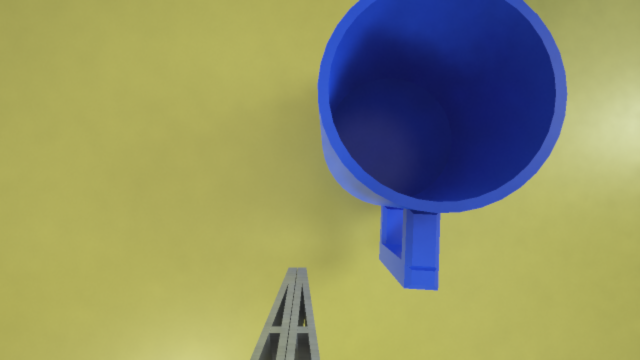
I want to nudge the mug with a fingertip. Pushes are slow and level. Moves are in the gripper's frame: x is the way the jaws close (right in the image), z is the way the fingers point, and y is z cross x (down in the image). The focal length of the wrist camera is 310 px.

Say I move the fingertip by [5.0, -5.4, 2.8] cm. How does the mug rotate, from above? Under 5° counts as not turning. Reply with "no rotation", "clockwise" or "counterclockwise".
no rotation
